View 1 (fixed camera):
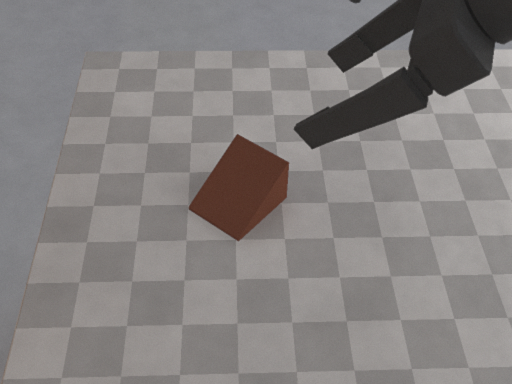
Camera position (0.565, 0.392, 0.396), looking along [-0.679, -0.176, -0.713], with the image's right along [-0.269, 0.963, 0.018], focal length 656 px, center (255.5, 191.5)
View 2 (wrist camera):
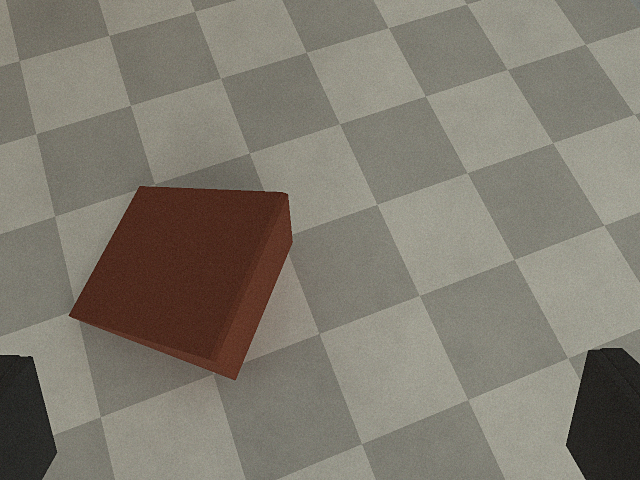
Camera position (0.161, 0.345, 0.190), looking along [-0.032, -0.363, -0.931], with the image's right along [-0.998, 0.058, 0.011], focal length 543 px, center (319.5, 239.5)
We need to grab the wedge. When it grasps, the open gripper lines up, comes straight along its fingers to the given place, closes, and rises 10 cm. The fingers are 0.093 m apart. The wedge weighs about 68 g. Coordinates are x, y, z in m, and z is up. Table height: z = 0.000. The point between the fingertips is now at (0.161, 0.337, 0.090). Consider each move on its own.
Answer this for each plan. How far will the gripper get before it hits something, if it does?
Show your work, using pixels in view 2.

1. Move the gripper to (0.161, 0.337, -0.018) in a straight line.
Path of the gripper's tip: (312, 401) to (313, 428)
Height above the table: 0.090 m to -0.018 m
After 0.084 m, a finger hits the table at (463, 447).
Answer: About 0.084 m

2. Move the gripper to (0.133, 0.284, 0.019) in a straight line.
Path of the gripper's tip: (312, 401) to (388, 252)
Height above the table: 0.090 m to 0.019 m
After 0.061 m, a finger hits the wedge at (207, 320).
Answer: About 0.061 m
